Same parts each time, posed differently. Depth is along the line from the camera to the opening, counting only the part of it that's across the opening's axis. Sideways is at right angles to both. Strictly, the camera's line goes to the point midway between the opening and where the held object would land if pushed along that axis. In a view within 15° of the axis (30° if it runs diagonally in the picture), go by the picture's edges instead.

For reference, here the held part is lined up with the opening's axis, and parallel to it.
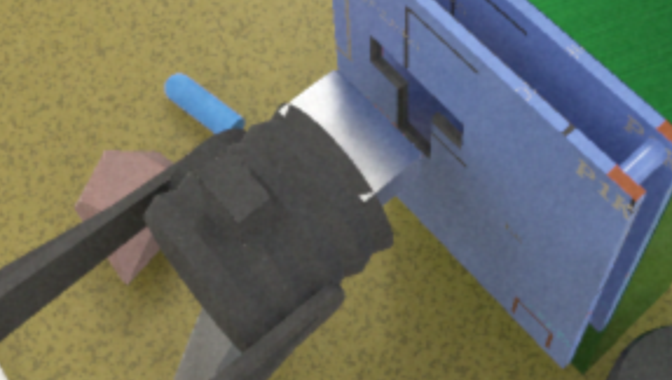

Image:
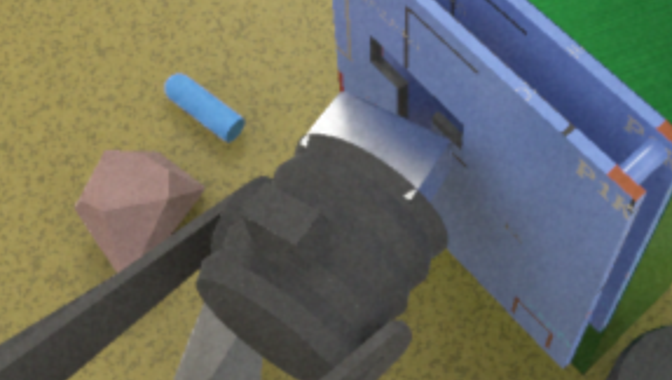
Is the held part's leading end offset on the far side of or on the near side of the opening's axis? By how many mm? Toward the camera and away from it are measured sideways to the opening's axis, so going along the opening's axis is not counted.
near side, 2.1 mm
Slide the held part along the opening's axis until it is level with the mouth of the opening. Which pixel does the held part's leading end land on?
(430, 127)
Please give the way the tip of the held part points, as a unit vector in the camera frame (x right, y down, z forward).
[0.53, -0.67, 0.52]

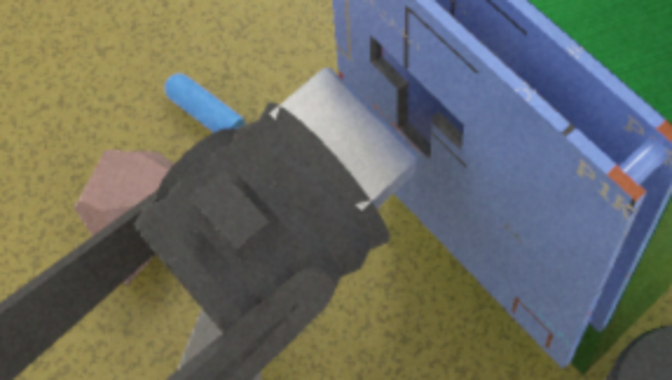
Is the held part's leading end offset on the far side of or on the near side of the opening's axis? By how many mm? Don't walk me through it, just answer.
near side, 5.5 mm
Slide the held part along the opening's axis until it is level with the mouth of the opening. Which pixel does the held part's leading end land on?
(414, 99)
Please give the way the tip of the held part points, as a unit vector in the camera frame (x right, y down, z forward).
[0.71, -0.60, 0.36]

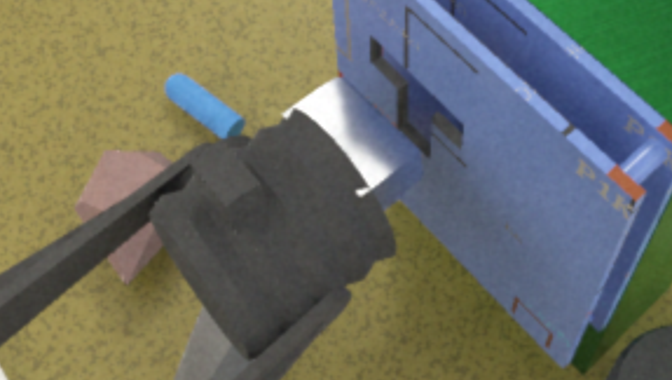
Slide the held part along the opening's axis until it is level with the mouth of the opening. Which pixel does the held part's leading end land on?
(420, 121)
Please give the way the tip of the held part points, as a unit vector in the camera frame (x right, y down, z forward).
[0.77, -0.51, 0.39]

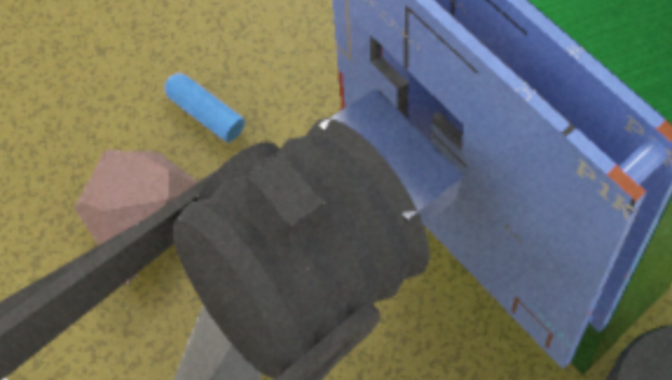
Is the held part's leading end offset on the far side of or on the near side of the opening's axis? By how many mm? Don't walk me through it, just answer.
near side, 3.4 mm
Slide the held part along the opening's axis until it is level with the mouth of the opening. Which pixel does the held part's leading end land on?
(442, 140)
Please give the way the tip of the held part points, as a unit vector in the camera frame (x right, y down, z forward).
[0.73, -0.44, 0.52]
